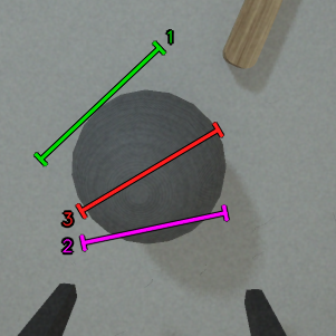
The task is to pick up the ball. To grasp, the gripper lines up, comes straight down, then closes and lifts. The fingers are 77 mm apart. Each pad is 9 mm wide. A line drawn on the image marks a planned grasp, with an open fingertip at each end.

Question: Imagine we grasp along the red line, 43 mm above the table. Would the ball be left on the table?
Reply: No.
